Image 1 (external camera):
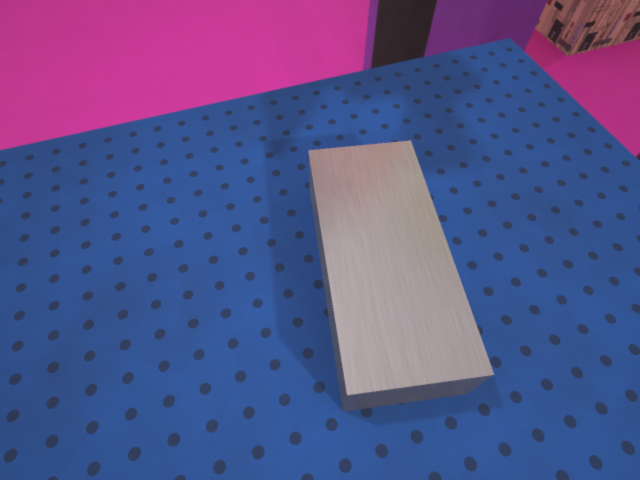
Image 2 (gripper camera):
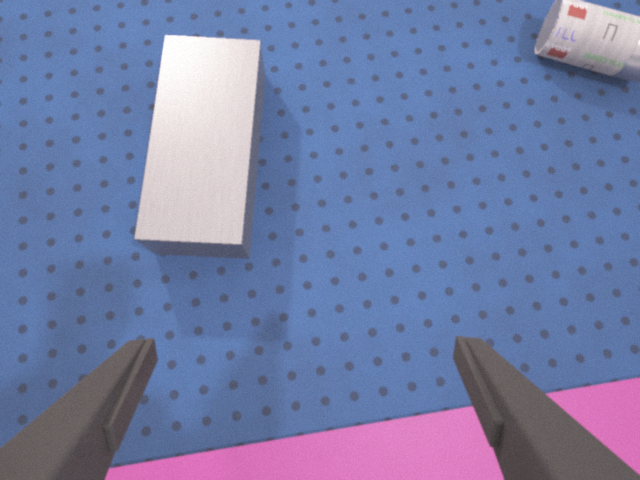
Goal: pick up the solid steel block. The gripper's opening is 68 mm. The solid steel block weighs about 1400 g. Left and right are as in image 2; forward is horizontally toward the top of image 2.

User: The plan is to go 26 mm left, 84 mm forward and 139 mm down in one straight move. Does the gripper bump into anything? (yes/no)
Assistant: yes
